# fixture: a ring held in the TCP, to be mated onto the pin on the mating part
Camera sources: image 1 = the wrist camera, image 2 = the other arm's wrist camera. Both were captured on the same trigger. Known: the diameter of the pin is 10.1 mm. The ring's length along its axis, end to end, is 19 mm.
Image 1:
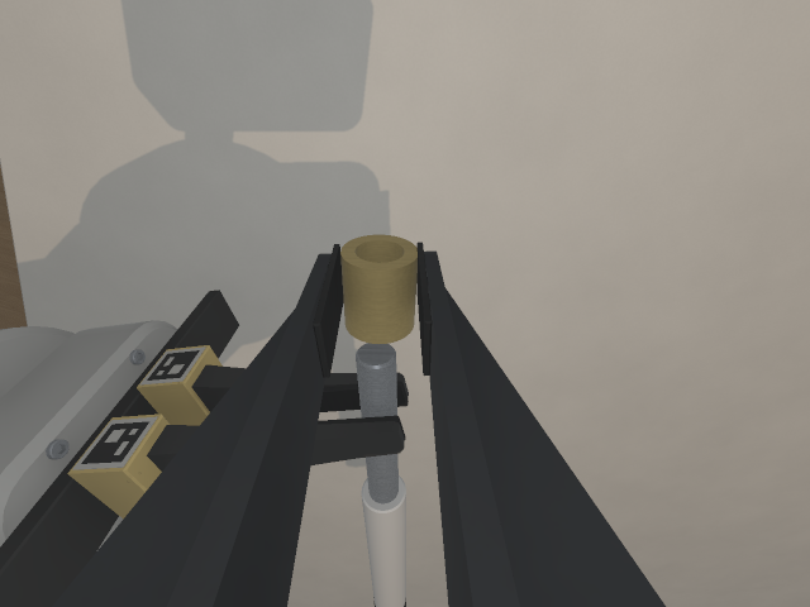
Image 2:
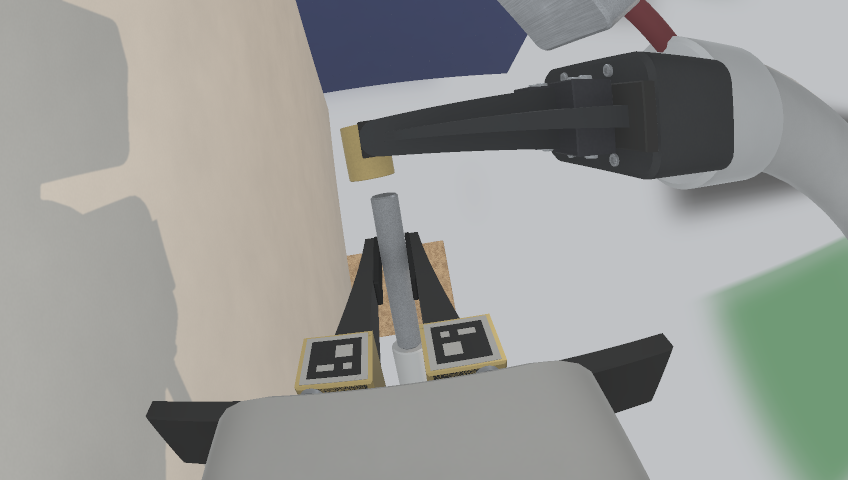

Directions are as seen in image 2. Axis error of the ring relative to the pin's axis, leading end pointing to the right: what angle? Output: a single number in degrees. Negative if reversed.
1

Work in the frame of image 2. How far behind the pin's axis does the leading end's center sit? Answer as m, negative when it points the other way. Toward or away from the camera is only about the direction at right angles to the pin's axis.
0.001

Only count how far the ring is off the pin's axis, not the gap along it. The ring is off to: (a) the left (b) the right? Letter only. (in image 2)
a

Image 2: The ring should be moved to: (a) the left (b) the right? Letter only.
b

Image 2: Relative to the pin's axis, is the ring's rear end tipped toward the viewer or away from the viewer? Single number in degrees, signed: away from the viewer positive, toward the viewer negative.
2

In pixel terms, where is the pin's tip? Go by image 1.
(375, 352)

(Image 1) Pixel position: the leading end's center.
(379, 322)

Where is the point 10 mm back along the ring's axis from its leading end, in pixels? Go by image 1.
(379, 287)

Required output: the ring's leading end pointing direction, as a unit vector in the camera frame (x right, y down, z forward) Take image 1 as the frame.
[-0.03, 0.83, 0.56]

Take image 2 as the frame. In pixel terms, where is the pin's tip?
(383, 195)

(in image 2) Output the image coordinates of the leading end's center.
(372, 177)

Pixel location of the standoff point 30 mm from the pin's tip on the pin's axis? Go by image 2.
(371, 113)

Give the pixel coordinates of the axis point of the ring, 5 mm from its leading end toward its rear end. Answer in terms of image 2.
(369, 163)

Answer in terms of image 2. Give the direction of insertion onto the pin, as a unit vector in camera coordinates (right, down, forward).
[0.14, 0.95, 0.29]

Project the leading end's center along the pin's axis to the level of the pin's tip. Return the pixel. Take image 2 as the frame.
(375, 195)

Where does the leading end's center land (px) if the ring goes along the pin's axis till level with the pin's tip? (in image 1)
(380, 344)
